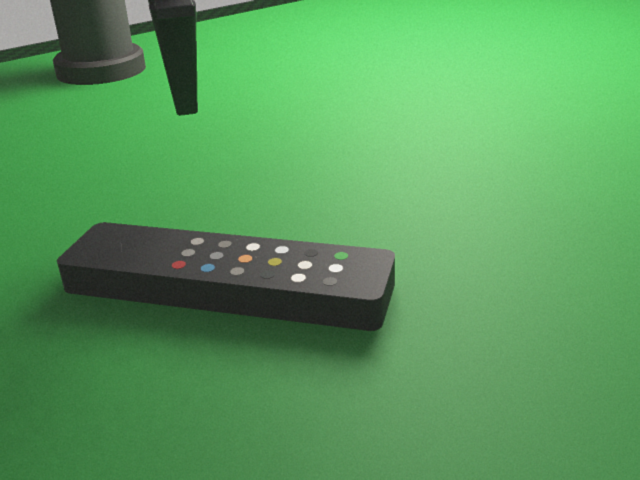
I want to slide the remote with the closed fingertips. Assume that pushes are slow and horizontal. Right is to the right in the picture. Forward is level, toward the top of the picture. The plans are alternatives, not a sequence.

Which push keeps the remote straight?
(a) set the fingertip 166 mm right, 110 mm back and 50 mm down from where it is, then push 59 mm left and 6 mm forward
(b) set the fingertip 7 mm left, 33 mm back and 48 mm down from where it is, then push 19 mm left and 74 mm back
(a)

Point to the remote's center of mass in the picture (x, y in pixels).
(225, 271)

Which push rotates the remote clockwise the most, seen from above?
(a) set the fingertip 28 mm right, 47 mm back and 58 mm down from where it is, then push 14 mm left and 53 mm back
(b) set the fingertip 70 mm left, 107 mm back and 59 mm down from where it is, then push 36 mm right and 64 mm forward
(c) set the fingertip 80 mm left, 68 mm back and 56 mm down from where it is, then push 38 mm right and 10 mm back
(b)

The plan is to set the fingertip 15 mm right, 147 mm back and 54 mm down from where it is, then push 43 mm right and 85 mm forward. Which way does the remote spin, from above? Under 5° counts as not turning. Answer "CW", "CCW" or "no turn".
CCW

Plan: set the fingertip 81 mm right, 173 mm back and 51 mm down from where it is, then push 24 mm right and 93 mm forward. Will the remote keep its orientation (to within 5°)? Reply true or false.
false

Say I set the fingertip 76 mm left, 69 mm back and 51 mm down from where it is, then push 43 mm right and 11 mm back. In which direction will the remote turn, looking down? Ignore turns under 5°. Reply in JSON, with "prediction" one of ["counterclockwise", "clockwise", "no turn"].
{"prediction": "no turn"}

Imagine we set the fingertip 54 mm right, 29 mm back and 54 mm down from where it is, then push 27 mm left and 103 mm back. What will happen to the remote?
It slides, and turns clockwise by about 35° (seen from above).

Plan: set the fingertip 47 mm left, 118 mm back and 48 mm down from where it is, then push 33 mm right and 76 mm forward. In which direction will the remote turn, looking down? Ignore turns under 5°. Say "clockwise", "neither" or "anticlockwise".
clockwise

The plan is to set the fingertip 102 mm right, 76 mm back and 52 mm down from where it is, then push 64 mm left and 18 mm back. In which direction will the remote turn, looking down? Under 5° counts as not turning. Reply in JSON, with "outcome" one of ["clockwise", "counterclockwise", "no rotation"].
{"outcome": "clockwise"}

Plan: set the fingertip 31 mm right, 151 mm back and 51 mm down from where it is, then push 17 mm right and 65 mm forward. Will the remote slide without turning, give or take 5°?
No

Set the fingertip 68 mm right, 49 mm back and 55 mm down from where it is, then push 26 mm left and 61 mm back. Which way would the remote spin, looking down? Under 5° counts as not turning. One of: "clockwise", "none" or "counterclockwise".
clockwise
